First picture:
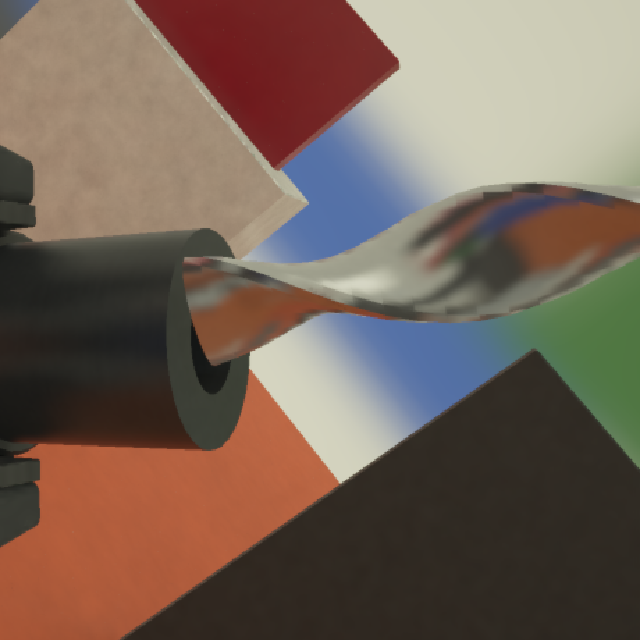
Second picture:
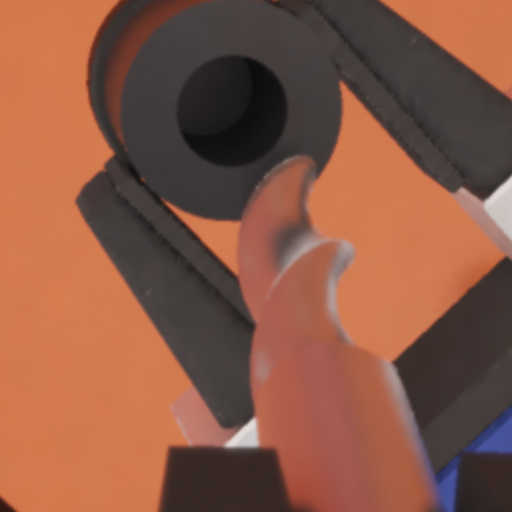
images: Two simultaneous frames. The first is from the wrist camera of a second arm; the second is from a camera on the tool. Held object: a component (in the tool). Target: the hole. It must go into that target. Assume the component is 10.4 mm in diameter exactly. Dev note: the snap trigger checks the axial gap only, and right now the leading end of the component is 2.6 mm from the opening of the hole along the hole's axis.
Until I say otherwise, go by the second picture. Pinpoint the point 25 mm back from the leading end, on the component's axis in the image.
(302, 288)
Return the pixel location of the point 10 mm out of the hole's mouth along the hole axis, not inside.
(248, 125)
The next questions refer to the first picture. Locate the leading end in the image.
(200, 312)
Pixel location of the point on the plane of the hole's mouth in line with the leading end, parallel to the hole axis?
(173, 312)
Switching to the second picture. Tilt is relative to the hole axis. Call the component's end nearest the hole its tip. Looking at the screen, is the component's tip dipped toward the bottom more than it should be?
No
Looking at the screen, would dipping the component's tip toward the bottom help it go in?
Yes
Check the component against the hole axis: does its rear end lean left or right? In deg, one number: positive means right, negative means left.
-6.4
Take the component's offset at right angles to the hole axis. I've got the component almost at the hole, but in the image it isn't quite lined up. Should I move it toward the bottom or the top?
top
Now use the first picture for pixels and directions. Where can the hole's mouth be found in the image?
(212, 339)
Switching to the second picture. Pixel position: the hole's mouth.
(232, 111)
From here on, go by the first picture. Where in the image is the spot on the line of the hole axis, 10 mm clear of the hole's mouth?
(310, 337)
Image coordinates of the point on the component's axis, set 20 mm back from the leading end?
(426, 265)
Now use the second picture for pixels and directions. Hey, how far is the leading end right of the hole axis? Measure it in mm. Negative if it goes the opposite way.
4.6
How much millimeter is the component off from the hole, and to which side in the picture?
4.6 mm to the right
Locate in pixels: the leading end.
(282, 200)
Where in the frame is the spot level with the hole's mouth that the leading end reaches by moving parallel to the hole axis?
(277, 195)
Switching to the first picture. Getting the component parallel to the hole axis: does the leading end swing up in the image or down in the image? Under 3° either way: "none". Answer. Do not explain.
up
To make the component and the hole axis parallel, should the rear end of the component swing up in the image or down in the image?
down
